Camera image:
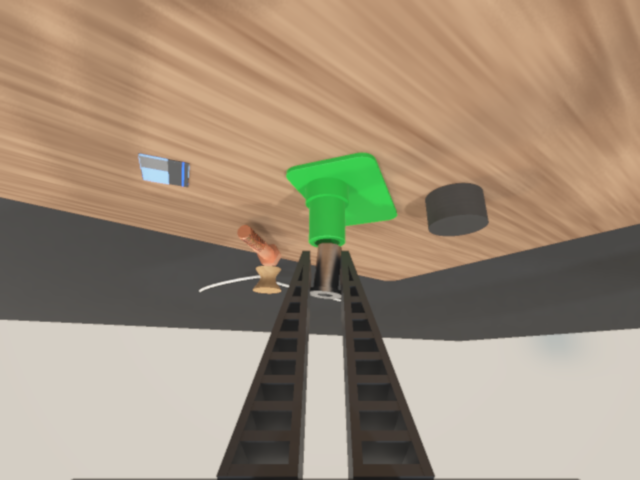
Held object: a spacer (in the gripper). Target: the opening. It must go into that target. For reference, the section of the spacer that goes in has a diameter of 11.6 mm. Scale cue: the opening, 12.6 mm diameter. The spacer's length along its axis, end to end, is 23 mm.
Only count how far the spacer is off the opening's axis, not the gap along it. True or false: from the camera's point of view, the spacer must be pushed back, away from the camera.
True

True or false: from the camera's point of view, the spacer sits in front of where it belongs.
True

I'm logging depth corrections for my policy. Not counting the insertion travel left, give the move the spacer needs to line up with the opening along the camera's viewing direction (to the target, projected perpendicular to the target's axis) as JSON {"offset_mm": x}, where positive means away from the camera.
{"offset_mm": 3}

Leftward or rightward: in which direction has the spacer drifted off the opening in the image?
Rightward

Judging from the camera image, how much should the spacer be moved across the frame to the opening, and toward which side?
1 mm toward the left

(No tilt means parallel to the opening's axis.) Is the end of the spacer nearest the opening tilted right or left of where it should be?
right

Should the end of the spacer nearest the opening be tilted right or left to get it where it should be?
left

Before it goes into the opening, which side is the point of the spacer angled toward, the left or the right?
It's angled toward the right.
